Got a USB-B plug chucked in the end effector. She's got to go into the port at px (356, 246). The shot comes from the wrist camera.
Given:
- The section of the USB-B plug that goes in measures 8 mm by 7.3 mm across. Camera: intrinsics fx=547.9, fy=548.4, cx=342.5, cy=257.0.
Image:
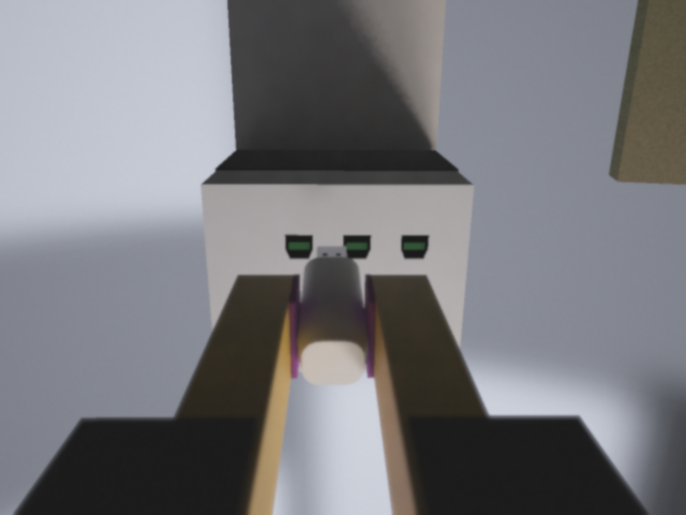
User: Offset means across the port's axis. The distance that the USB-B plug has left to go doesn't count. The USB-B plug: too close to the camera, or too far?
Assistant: Too close
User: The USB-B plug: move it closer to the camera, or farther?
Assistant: Farther
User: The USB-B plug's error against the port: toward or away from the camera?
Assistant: Toward
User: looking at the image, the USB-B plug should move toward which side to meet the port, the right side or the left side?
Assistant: the right side
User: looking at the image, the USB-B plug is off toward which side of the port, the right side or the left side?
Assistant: the left side
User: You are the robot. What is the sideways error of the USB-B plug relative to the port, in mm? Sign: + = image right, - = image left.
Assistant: -7.6 mm
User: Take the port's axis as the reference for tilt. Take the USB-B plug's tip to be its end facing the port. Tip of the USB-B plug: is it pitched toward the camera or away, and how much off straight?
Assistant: Toward, 5.8°
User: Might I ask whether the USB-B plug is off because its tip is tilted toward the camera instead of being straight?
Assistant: Yes
